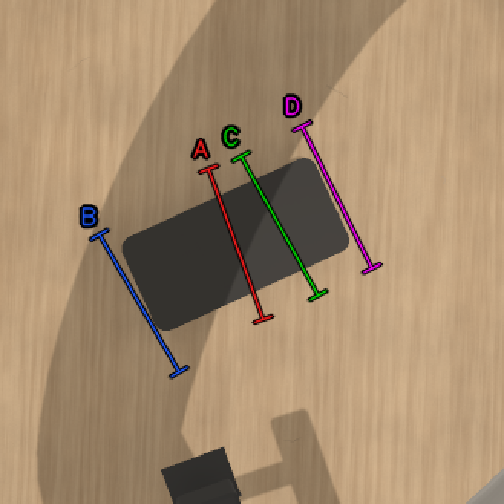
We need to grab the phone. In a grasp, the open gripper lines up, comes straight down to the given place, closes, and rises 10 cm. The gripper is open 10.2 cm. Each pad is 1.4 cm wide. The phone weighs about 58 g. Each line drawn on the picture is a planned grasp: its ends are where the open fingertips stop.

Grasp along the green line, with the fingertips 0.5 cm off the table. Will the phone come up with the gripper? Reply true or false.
true
